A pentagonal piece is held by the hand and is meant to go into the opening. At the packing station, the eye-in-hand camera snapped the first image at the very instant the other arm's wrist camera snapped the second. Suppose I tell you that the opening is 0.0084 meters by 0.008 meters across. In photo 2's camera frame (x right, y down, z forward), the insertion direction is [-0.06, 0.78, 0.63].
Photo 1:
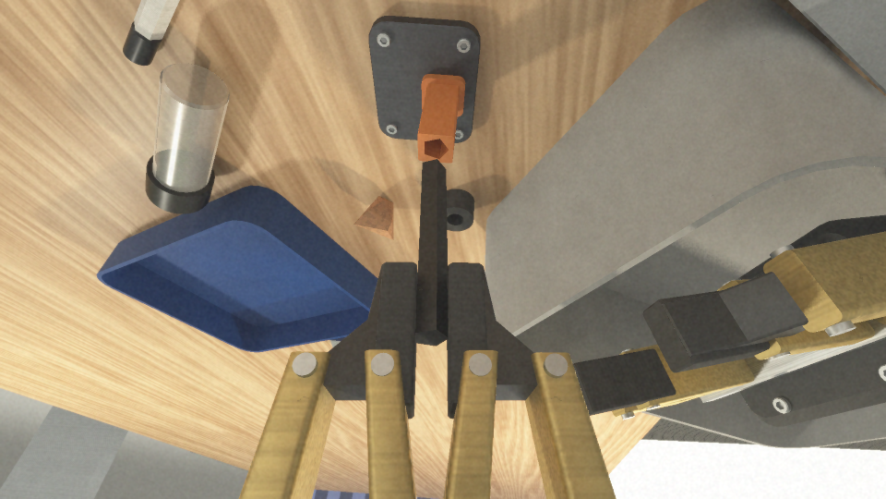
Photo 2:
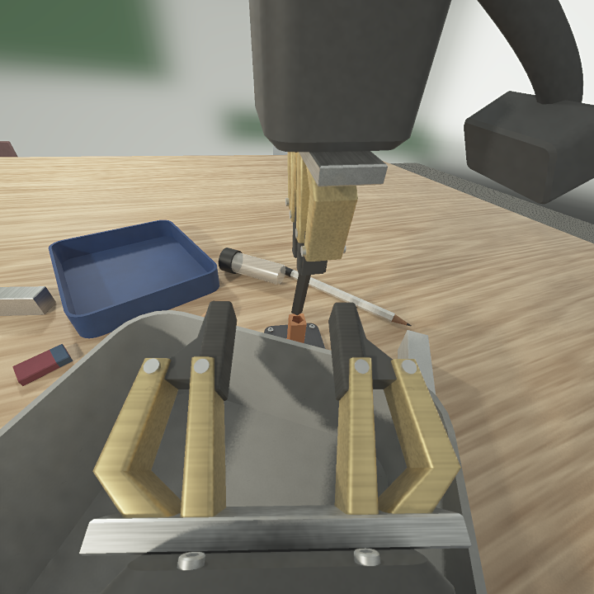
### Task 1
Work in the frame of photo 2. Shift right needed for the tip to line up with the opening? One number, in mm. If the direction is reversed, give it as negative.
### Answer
1

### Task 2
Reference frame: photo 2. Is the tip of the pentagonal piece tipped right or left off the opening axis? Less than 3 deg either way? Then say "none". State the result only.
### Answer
left

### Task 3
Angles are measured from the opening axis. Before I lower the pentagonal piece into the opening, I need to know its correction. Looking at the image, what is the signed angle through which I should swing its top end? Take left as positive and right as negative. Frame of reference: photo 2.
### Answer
4°

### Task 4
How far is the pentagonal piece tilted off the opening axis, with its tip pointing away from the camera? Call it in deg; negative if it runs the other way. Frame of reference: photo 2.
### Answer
4

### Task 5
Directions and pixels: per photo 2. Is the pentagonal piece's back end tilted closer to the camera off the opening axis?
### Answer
yes
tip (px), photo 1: (433, 168)
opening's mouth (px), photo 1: (435, 148)
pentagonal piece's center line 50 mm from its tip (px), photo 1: (431, 304)
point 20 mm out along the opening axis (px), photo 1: (429, 193)
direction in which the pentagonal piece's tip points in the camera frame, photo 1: [-0.01, -0.77, 0.64]
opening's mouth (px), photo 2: (297, 319)
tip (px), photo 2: (296, 311)
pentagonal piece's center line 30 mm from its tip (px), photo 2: (303, 278)
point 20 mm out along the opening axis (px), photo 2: (299, 297)
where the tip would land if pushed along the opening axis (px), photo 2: (295, 319)
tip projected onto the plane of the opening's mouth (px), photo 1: (435, 152)

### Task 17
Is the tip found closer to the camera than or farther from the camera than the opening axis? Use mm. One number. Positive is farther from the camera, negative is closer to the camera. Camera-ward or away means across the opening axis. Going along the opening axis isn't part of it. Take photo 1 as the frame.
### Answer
1

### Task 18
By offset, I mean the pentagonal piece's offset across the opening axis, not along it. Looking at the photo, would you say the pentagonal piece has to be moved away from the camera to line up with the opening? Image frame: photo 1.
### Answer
No
